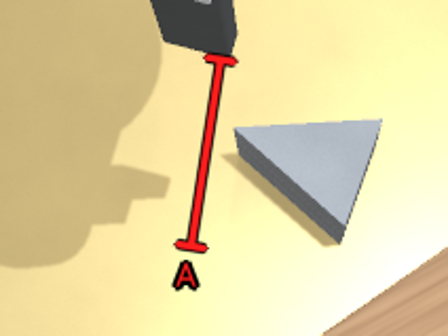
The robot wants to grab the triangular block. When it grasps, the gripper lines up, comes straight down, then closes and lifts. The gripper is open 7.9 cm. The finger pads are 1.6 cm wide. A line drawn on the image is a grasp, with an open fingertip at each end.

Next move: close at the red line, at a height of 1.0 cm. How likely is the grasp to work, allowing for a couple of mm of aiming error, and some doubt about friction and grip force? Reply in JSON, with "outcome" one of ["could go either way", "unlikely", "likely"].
{"outcome": "unlikely"}
